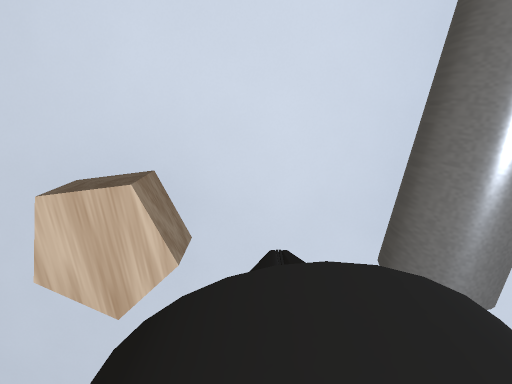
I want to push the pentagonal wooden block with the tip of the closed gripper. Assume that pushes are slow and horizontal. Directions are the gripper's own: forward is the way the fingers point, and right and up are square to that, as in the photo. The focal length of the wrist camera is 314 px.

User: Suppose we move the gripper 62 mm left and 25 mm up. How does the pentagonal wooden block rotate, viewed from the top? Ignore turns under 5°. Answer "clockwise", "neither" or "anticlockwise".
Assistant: anticlockwise

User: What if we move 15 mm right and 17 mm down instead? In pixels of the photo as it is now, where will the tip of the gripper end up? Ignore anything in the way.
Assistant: (313, 299)
